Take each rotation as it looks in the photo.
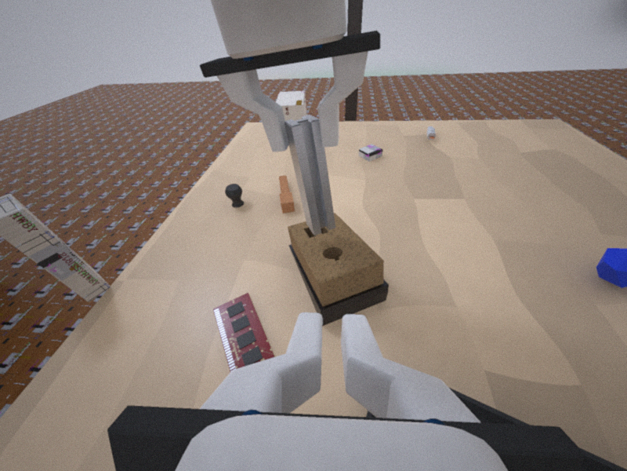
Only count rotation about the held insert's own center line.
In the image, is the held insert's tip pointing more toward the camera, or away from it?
Away

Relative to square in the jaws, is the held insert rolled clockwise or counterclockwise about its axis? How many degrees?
29 degrees counterclockwise
